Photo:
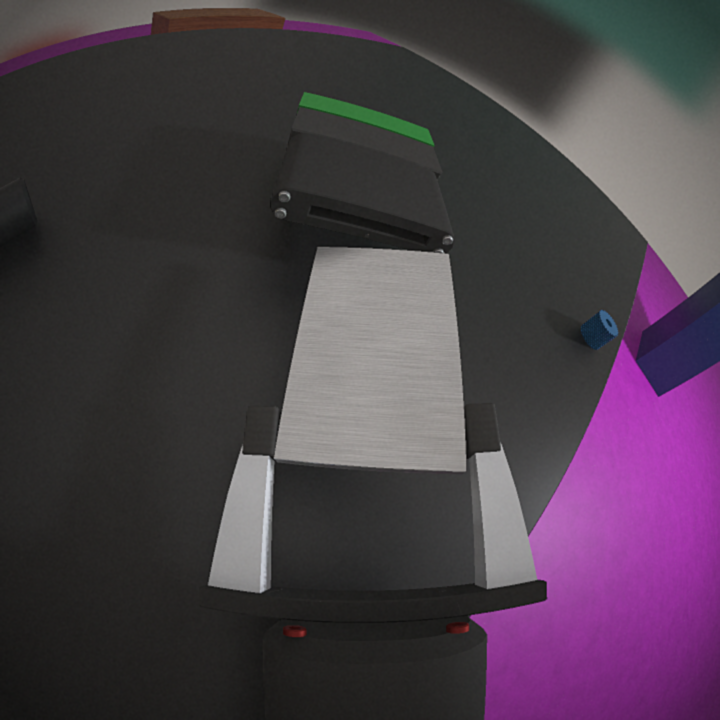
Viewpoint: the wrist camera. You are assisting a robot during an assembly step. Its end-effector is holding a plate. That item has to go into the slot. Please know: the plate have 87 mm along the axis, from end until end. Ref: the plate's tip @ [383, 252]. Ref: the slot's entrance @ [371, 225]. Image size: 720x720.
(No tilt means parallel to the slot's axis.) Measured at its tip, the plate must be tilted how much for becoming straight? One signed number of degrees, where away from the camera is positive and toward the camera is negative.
-3°

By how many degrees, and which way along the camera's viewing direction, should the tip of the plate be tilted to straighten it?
3° toward the camera

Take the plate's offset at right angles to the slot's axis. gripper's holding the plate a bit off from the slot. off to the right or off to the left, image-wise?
to the right

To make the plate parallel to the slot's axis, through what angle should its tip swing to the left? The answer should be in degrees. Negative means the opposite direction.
5

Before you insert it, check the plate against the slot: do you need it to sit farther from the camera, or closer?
Closer

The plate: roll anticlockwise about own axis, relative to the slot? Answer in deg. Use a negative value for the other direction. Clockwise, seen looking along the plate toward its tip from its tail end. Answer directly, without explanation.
20

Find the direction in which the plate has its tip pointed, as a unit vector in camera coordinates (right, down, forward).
[0.08, -0.85, 0.52]

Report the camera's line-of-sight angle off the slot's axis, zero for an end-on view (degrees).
39 degrees

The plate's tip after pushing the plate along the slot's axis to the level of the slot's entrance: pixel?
[381, 229]
